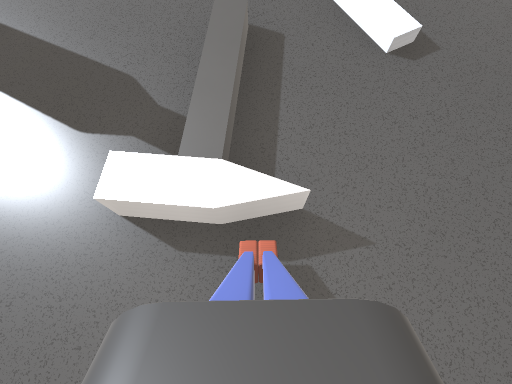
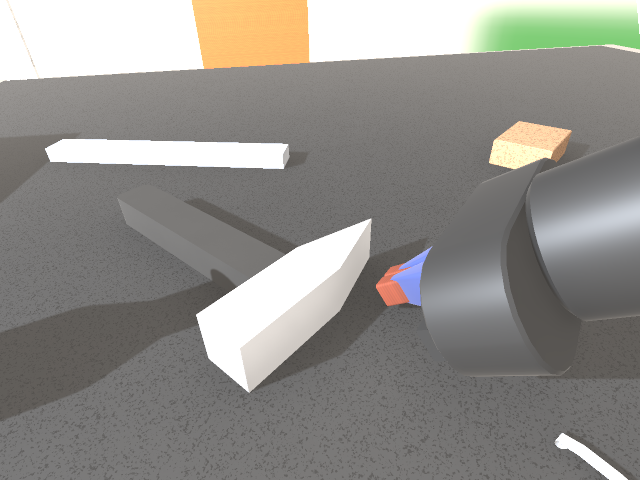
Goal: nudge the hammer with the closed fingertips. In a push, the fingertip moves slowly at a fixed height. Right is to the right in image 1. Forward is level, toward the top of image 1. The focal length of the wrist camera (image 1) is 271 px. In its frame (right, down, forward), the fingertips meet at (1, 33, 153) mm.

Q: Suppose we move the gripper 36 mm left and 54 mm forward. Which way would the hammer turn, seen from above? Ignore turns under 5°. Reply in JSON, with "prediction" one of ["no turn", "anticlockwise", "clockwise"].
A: {"prediction": "anticlockwise"}
